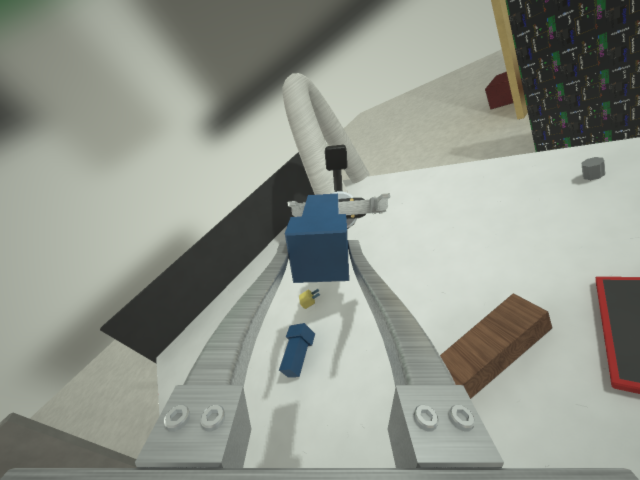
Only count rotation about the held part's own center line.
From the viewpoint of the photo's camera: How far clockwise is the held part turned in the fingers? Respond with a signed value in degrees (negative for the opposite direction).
-5

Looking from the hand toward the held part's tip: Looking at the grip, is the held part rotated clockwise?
no

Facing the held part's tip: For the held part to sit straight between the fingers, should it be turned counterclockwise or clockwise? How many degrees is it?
counterclockwise, 5 deg
